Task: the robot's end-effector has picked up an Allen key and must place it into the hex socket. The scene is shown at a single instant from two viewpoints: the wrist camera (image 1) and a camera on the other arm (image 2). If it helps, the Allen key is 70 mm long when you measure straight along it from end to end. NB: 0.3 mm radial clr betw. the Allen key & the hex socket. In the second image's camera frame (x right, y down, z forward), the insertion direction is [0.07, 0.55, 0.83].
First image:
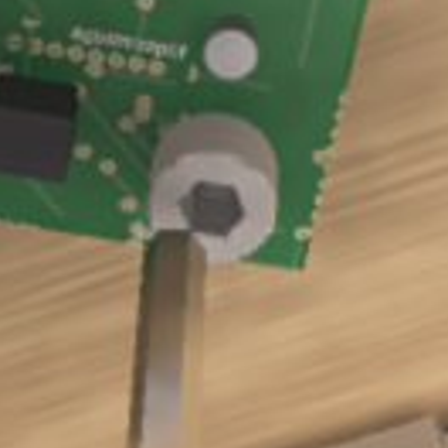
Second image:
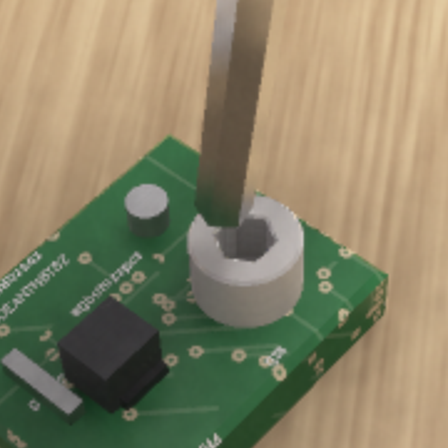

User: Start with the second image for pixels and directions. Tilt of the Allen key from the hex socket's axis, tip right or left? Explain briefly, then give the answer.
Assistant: Tip at (223, 208)
20 mm back along its center line: (240, 85)
If it were straight, that would be at (215, 76)
The difference has a component of 24.1 px right
At about 10.47 px/mm, that's 24.1 / 10.47 = 2.3 mm
Its tail end leans asin(2.3 / 20) = 7° that way, so its tip points left
Answer: Left

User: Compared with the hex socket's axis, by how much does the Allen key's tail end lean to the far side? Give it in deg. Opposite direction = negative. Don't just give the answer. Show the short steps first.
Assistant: Tip at (223, 208)
20 mm back along its center line: (240, 85)
If it were straight, that would be at (215, 76)
The difference has a component of 9.5 px to the near side
At about 7.63 px/mm, that's 9.5 / 7.63 = 1.2 mm
Its tail end leans asin(1.2 / 20) = 3° that way, so its tip points to the far side
Answer: -3

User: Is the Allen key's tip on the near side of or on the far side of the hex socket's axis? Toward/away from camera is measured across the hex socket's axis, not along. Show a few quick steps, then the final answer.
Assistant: The second image: tip at (223, 208), hex socket at (245, 236)
The first image: tip at (175, 249), hex socket at (211, 210)
Let g be the gap along the axis, d the offset away from the second image's camera, and s the offset to the right in the second image
s ≈ -2.3 mm
In the second image it looks 3.1 mm out along the axis: 0.62 g + 0.79 d + 0.01 s = 3.1
In the first image it looks 3.9 mm out along the axis: 0.52 g - 0.52 d + 0.68 s = 3.9
Solving: g = 8.1 mm, d = -2.4 mm
Answer: Near side

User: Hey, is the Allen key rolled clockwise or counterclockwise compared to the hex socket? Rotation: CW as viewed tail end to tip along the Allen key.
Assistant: Counterclockwise
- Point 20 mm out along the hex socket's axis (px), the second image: (240, 114)
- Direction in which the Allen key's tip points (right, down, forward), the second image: [-0.05, 0.50, 0.87]
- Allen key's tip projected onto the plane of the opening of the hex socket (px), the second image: (225, 255)
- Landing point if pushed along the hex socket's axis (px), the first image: (179, 205)

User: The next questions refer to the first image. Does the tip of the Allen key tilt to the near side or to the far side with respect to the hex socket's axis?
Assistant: Near side
